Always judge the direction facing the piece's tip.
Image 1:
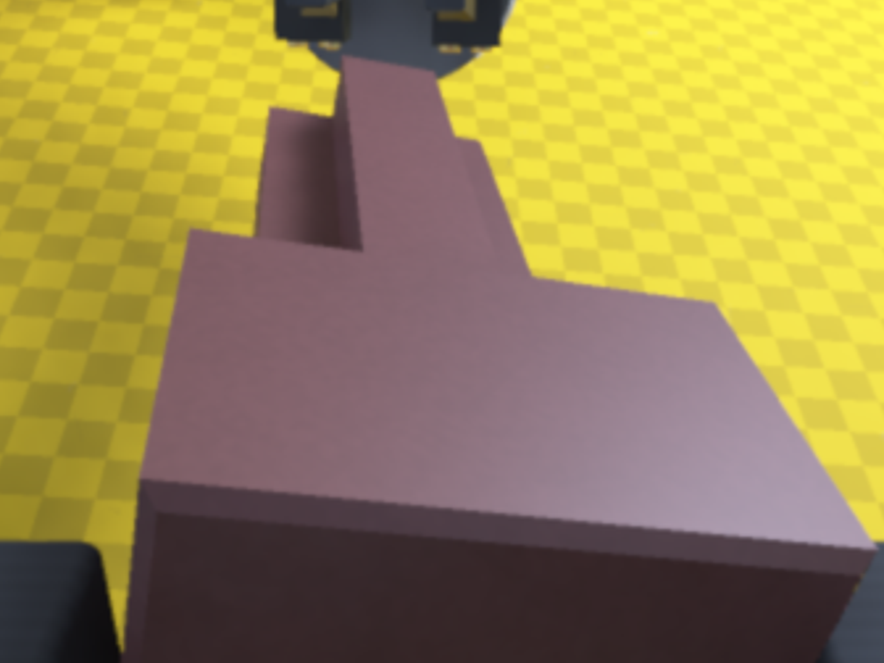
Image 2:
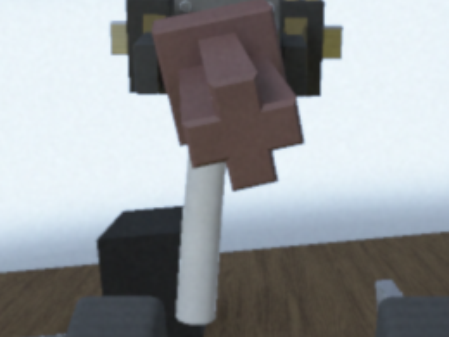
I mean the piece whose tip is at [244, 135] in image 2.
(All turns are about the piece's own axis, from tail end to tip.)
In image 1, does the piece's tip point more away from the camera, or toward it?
away

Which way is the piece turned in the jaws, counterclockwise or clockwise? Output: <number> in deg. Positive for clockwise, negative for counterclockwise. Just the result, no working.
-12

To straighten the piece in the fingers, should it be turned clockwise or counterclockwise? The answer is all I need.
clockwise
